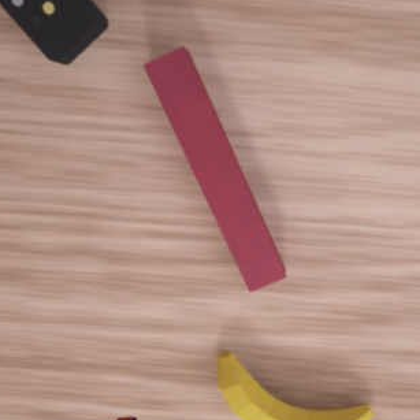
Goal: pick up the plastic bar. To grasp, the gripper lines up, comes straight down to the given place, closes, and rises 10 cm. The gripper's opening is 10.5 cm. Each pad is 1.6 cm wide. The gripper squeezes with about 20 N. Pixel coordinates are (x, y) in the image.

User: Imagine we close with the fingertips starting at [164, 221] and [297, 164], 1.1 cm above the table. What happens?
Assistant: It's held firmly, and lifts cleanly.
